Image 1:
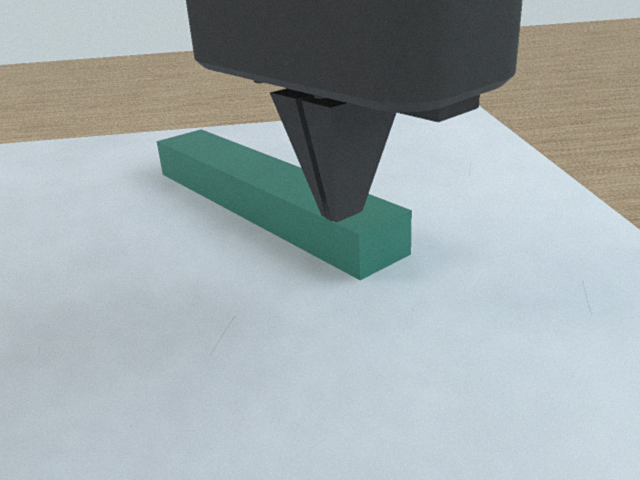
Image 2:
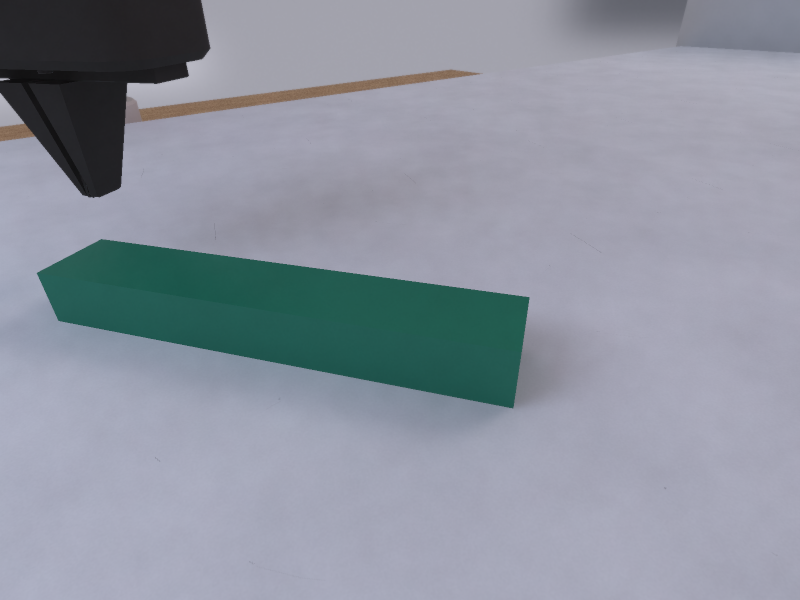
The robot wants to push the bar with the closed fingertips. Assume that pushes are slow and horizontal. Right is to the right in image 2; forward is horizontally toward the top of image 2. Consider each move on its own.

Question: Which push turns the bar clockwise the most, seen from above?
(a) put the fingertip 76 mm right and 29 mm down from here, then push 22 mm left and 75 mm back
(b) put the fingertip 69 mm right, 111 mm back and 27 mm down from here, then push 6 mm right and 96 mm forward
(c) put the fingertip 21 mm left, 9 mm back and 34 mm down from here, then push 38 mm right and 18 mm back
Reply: (b)

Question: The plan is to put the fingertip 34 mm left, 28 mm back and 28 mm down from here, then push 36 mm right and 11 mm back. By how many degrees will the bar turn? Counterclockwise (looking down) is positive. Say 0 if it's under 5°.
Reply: 0

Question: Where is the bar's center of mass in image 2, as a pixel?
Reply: (274, 310)

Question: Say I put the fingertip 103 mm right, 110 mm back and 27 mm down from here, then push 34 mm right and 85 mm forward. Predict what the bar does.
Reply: It slides, and turns counterclockwise by about 40° (seen from above).

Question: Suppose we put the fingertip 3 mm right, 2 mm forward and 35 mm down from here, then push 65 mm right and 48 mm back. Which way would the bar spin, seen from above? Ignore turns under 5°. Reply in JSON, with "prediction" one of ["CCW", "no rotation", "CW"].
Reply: {"prediction": "CCW"}

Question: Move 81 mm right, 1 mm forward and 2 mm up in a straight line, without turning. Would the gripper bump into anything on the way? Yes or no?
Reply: No

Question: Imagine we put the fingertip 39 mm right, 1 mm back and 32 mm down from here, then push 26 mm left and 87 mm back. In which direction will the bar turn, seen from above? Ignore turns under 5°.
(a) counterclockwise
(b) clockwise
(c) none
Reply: a

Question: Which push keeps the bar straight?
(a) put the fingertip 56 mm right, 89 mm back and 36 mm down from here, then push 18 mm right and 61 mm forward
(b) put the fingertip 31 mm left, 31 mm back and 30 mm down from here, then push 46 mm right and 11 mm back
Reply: (b)

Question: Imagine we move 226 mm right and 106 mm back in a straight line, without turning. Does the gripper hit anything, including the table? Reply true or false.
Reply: false

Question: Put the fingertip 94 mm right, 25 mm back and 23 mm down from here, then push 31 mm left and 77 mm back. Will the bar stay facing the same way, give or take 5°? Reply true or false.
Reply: false
